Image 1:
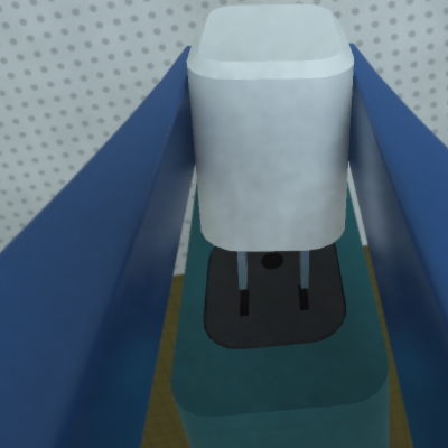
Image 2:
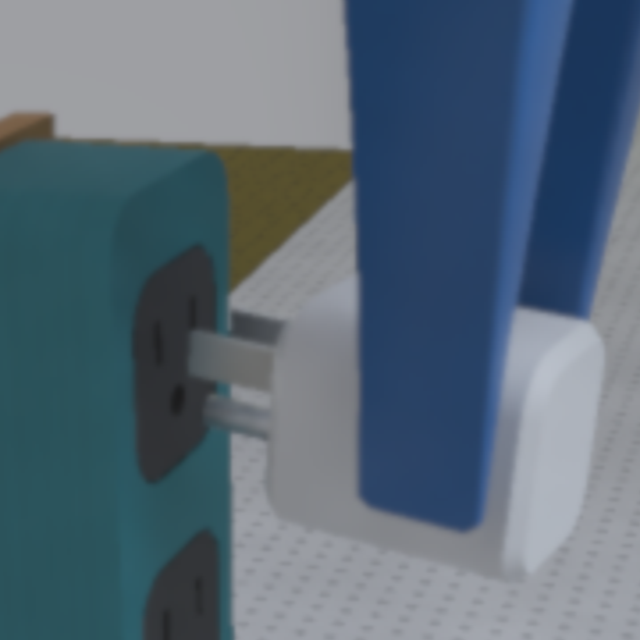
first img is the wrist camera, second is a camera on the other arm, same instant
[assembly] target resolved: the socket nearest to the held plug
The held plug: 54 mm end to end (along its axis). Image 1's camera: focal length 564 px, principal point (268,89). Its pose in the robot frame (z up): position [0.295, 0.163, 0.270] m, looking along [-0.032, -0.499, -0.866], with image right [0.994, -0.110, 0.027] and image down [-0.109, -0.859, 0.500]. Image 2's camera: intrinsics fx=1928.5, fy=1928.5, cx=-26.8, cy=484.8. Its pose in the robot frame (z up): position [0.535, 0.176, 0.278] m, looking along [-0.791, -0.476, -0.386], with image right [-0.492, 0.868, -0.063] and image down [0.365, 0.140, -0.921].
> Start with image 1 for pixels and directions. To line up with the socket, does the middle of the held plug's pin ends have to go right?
no

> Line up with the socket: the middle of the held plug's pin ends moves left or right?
left

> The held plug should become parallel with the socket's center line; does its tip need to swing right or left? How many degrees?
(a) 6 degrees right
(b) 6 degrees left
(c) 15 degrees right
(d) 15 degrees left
a

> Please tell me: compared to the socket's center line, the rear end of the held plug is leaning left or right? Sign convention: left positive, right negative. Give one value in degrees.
-6

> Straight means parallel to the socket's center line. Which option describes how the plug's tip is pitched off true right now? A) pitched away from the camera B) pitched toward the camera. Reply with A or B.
B

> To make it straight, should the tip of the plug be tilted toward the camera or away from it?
The tip should be tilted 4° away from the camera.

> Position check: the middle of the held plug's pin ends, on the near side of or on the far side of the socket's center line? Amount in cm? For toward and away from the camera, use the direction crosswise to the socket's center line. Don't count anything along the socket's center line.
0.0 cm
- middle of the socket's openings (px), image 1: (273,280)
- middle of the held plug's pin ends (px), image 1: (273,261)
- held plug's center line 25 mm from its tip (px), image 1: (271,165)
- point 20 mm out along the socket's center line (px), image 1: (262,213)
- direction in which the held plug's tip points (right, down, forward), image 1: [0.02, 0.90, 0.44]
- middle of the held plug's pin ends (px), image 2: (208,372)
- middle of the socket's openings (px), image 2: (176,363)
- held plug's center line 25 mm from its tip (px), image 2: (366,409)
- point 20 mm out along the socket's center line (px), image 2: (304,378)
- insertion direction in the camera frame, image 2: [-0.87, -0.14, 0.48]
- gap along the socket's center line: 0.5 cm
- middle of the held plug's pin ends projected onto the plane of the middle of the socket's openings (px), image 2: (175,368)
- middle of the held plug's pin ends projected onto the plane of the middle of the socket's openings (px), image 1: (275,278)

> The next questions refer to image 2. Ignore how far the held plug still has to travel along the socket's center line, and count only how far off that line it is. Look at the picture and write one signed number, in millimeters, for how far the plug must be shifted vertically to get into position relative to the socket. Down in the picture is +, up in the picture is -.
-1 mm

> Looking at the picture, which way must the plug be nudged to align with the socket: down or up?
Up
